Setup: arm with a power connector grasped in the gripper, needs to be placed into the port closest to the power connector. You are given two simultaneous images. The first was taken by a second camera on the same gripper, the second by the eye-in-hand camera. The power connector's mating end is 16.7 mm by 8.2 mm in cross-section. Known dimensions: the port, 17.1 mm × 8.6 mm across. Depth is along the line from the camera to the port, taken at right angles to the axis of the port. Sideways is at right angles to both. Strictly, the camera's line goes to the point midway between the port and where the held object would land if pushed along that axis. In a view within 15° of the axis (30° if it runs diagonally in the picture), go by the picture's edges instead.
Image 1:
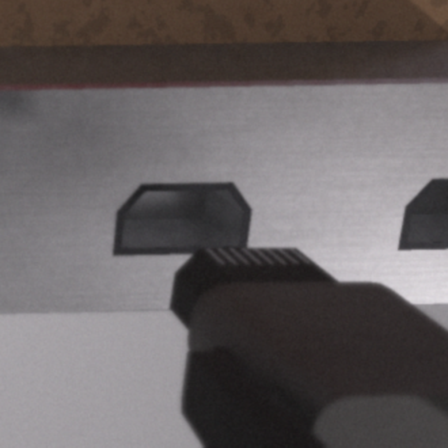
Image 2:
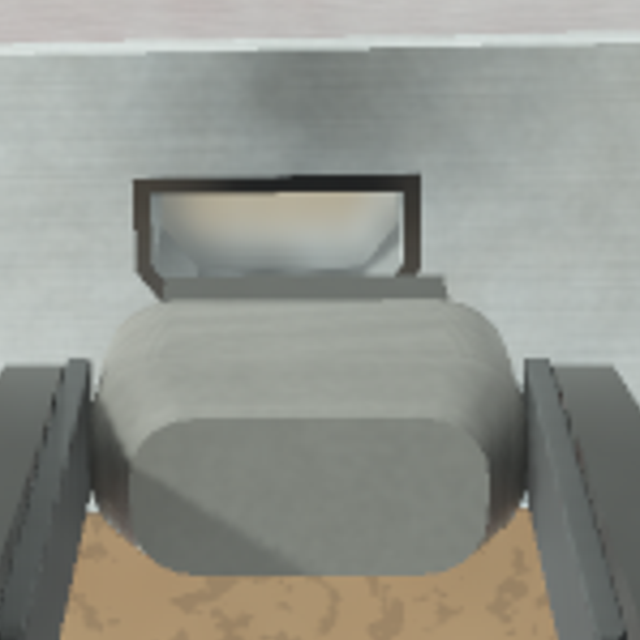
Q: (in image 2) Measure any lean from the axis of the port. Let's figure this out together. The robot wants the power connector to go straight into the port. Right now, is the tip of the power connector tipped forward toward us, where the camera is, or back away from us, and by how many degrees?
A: Back away from us, 3.0 degrees.

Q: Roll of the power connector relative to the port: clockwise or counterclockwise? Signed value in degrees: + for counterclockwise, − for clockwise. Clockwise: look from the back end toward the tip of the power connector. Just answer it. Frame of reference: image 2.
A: -0.6

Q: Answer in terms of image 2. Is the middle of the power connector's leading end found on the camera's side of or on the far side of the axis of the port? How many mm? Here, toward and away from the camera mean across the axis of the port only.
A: 0.0 mm

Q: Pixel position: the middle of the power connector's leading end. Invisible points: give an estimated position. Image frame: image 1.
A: [240, 277]

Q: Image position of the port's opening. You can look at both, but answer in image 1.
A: [183, 219]

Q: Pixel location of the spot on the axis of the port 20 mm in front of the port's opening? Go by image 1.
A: [271, 290]

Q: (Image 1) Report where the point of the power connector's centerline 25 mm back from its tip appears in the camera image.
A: [397, 423]

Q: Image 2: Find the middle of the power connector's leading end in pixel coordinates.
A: [304, 339]

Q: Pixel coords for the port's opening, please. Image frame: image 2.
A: [277, 252]

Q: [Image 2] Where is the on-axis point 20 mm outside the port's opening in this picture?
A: [274, 357]

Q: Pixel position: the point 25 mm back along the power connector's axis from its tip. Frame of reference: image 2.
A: [308, 486]

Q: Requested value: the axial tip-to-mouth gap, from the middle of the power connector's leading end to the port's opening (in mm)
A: 16.9 mm

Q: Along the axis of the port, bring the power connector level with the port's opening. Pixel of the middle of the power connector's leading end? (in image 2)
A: [304, 253]

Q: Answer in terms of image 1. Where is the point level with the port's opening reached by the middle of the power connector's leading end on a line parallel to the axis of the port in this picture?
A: [170, 219]
